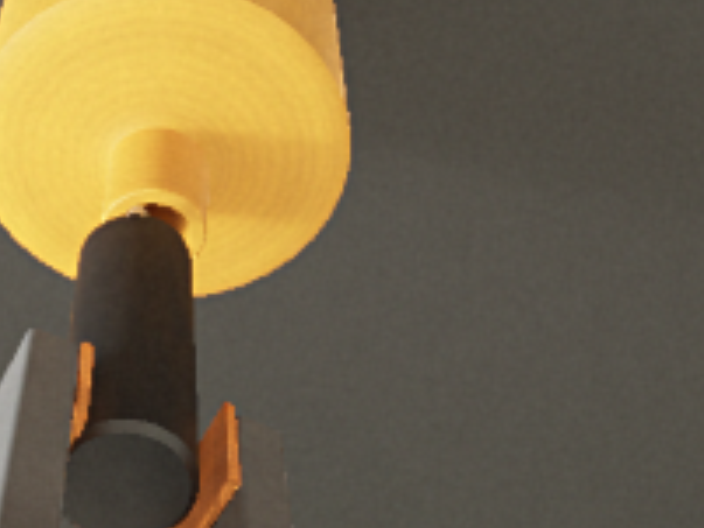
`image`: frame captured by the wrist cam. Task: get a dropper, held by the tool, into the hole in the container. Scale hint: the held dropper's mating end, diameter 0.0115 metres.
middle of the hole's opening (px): [153, 234]
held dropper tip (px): [137, 212]
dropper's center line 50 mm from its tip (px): [129, 385]
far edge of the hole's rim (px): [150, 263]
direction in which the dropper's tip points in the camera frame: [0.00, -0.44, 0.90]
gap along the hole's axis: 2 mm
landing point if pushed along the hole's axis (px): [138, 205]
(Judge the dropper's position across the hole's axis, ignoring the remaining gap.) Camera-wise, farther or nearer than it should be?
Nearer
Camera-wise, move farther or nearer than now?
Farther
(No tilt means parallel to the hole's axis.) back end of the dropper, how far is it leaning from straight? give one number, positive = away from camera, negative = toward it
-11°
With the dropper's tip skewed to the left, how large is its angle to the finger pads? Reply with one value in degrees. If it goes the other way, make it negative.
0
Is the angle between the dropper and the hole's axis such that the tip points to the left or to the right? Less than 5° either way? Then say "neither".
neither
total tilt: 11°
